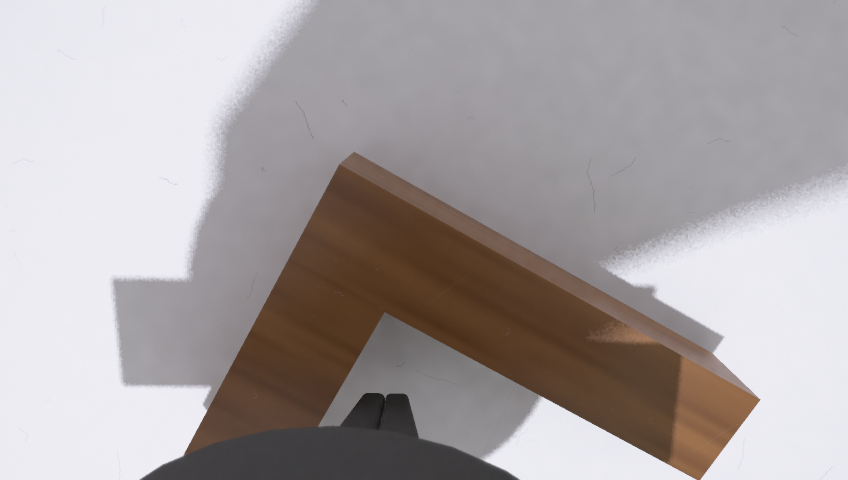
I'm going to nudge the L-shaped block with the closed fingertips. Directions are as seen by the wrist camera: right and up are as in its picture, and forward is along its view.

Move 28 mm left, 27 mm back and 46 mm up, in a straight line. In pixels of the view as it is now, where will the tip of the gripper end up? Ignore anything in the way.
(230, 197)

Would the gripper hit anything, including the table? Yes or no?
Yes

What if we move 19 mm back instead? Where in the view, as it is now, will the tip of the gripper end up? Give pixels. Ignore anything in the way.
(379, 426)
